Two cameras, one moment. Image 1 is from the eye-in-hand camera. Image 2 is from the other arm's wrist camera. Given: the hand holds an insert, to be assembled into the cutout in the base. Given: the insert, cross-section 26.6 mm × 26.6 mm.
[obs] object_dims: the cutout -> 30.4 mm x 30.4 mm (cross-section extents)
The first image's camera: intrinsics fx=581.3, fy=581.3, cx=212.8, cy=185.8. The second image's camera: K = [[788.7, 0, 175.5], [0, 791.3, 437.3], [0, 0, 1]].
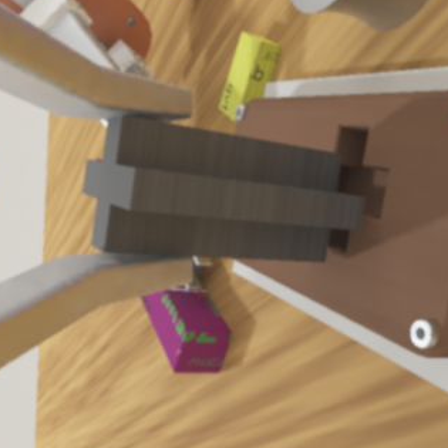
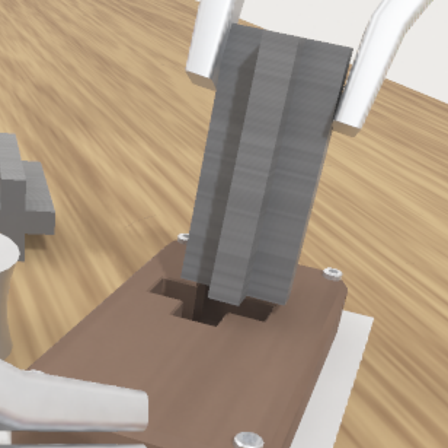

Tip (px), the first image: [323, 206]
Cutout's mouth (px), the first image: [342, 186]
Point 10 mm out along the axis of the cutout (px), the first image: [309, 180]
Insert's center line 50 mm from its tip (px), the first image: [137, 185]
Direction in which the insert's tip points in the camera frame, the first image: [0.85, 0.10, 0.52]
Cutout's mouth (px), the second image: [211, 297]
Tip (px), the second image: [235, 287]
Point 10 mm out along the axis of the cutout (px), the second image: [217, 260]
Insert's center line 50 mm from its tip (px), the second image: [284, 69]
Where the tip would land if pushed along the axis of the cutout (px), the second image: [232, 303]
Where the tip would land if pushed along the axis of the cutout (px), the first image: [337, 208]
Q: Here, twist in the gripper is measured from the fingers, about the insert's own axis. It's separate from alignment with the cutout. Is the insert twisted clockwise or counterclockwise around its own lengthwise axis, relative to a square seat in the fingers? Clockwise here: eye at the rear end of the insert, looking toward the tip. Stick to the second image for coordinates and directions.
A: Clockwise
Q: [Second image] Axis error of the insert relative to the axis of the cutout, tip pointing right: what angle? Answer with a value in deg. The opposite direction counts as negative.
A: -3
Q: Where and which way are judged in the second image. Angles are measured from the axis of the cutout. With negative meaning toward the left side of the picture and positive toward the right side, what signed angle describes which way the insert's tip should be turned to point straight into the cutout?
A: +3°
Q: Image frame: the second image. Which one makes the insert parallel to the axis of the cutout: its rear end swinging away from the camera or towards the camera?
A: Towards
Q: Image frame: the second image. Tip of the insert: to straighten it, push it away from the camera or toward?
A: Away
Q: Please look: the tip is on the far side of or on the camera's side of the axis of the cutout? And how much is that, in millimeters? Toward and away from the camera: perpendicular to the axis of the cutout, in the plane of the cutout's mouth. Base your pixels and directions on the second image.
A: Camera's side, 1.5 mm
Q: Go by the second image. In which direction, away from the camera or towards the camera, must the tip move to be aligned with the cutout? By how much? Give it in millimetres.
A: Away, 1.5 mm
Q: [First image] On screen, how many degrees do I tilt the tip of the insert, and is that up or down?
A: 2°, down
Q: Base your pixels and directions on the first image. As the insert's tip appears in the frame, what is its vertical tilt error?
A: Tip tilted up
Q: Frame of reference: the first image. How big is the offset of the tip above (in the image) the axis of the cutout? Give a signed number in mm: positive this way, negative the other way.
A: -5.6
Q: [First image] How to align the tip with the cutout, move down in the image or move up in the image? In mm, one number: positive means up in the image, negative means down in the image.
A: 5.6
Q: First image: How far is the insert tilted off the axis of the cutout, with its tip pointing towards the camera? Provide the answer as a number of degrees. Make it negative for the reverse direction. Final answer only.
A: -6
